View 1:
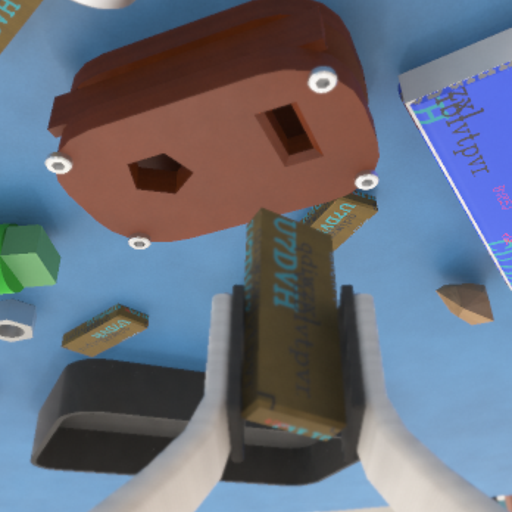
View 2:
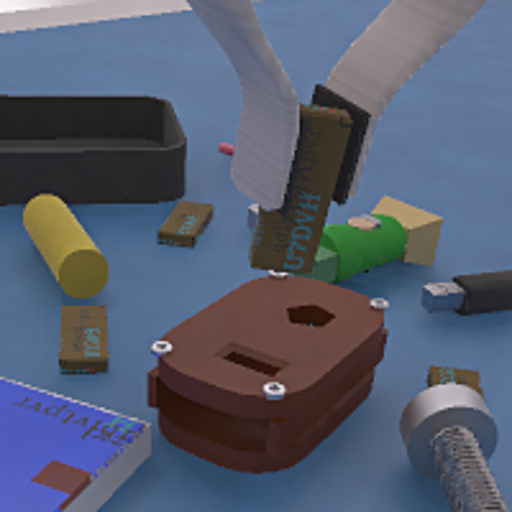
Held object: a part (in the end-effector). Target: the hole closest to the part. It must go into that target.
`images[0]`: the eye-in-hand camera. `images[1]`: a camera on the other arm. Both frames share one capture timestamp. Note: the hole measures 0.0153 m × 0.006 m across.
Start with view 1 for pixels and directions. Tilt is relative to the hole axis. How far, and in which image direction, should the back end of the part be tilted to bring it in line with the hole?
2.3° to the right
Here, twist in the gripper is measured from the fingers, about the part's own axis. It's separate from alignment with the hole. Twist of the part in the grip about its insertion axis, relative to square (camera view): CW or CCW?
CW
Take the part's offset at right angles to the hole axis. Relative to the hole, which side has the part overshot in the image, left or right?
Left
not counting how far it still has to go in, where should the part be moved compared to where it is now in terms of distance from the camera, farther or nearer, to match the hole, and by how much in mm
farther, 5.1 mm
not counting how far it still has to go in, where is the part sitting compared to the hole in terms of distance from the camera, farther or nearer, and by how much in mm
nearer, 5.1 mm
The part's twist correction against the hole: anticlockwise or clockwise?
The twist correction is clockwise.
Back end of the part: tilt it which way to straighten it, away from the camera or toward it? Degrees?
Away from the camera, 8.3°
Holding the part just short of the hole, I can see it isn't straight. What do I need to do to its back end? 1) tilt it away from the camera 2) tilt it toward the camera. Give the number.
1
